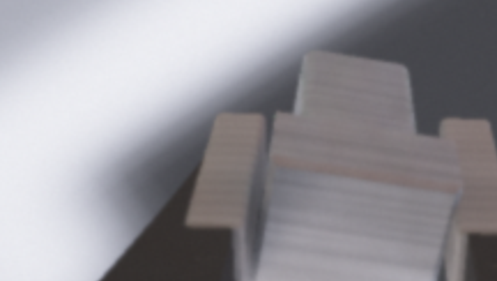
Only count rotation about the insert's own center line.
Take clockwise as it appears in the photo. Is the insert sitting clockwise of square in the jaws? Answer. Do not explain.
Yes

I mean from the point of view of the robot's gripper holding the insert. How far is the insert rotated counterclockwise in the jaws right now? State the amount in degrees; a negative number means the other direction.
-9

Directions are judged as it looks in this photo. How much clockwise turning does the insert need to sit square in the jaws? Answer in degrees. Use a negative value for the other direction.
-9
